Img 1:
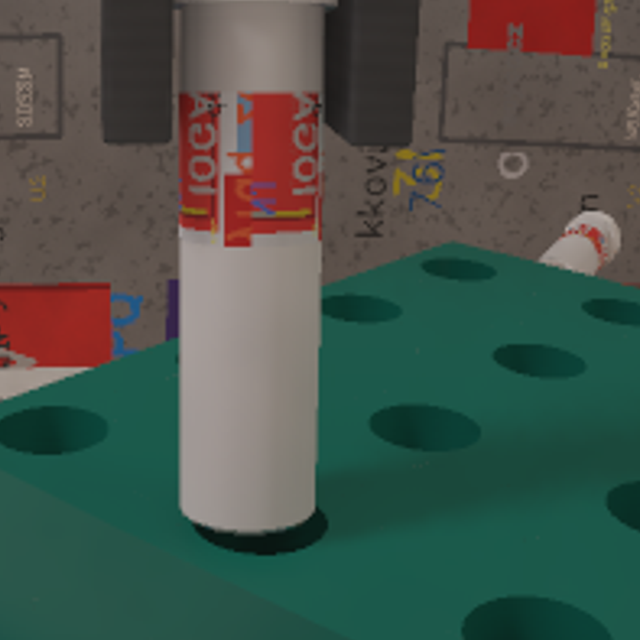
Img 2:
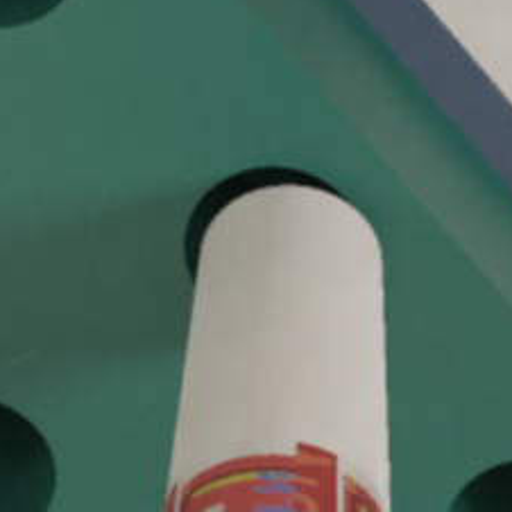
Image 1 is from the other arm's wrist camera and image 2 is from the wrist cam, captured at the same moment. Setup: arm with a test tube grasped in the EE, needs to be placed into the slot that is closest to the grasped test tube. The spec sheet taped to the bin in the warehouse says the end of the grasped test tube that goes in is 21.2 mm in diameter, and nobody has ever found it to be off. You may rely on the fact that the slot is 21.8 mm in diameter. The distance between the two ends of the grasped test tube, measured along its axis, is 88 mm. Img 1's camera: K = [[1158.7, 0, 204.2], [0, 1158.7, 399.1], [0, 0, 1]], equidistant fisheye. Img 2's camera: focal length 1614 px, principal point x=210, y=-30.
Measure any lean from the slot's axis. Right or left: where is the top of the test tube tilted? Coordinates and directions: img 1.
left
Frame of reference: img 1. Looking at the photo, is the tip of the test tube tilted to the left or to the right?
To the right.
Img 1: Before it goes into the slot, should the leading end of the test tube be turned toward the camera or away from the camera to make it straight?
away
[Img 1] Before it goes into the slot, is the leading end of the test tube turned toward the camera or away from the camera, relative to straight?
toward
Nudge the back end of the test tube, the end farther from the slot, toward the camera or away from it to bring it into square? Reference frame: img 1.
Toward the camera
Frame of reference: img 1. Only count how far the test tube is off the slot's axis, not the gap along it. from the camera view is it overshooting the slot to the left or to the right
to the left
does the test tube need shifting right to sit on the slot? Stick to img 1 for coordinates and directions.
yes
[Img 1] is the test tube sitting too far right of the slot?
no
